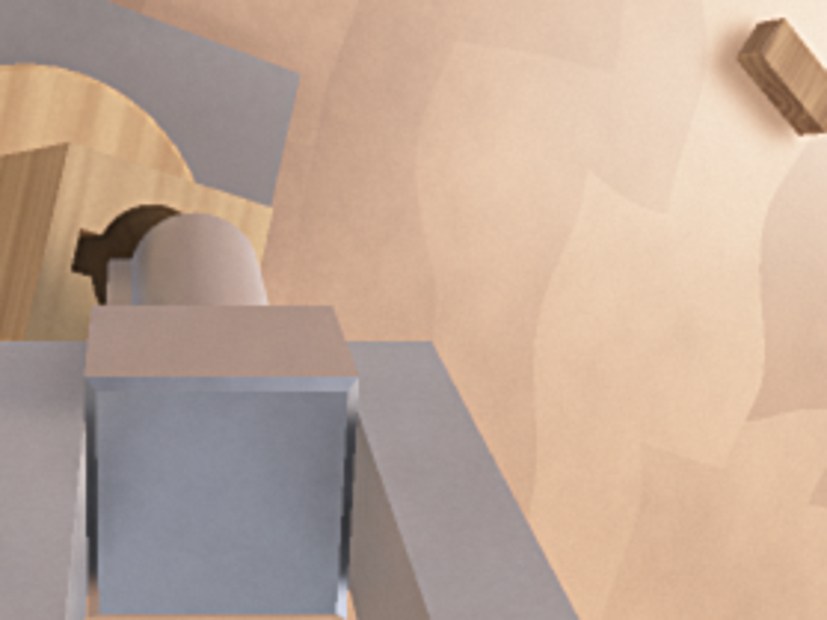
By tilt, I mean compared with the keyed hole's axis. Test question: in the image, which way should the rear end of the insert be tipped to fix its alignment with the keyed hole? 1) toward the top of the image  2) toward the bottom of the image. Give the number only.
1
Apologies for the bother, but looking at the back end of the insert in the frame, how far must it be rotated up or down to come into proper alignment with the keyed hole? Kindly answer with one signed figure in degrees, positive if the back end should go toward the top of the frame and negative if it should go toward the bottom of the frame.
+16.5°
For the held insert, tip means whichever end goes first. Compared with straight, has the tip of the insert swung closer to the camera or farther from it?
farther
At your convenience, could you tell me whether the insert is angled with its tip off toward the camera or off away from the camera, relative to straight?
Away
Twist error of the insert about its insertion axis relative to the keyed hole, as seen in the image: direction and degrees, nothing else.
counterclockwise 18.3°
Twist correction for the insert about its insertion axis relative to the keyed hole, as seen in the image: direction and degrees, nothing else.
clockwise 18.3°
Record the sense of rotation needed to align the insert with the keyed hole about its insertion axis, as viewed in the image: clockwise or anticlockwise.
clockwise
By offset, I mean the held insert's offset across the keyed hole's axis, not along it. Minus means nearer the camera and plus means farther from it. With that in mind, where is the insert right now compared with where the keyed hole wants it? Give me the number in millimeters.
+2 mm
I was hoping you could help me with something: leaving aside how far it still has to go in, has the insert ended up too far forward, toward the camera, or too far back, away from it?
back
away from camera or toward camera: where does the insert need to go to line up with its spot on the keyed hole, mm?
toward camera, 2 mm
